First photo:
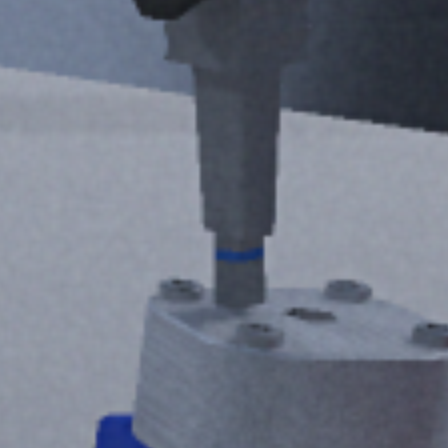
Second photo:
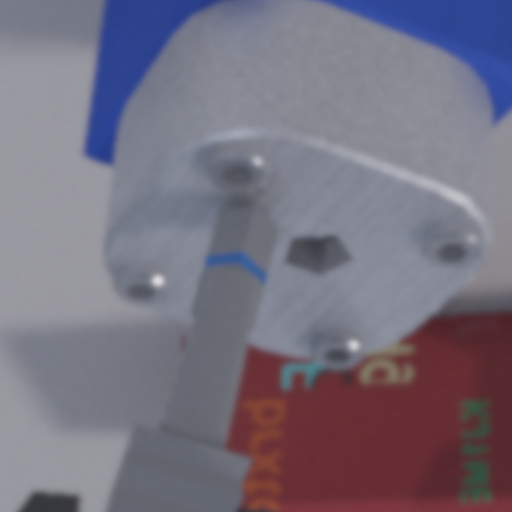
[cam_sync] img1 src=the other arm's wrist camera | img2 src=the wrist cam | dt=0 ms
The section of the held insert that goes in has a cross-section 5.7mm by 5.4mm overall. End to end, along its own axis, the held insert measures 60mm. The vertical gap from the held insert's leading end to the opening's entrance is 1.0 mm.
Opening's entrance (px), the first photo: (311, 315)
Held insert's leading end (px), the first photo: (239, 302)
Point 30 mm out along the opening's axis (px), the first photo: (348, 52)
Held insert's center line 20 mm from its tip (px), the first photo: (237, 130)
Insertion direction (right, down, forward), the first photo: [-0.06, 0.94, 0.32]
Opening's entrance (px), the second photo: (317, 254)
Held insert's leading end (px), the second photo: (247, 224)
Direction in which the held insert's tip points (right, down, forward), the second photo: [0.25, -0.83, 0.49]
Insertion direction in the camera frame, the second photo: [0.11, -0.88, 0.46]
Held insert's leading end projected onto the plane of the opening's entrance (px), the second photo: (248, 215)
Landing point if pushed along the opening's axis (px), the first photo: (238, 310)

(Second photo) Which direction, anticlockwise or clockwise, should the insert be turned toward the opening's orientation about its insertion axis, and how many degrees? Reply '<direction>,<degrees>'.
clockwise,14

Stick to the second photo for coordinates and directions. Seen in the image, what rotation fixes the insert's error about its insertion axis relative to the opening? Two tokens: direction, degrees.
clockwise 14

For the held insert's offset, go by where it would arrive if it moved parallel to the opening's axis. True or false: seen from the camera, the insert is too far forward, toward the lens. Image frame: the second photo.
True

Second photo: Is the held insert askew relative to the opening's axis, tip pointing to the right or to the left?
Right

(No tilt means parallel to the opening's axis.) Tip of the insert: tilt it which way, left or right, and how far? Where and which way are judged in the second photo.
8° to the left

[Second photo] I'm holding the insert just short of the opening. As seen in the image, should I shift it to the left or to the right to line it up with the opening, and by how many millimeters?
To the right, 6.6 mm

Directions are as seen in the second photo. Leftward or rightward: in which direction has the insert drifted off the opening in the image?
Leftward

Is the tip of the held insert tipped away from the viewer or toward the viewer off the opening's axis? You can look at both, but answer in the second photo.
Away

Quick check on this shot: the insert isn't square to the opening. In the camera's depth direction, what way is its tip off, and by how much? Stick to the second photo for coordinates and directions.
Away from the camera, 4°
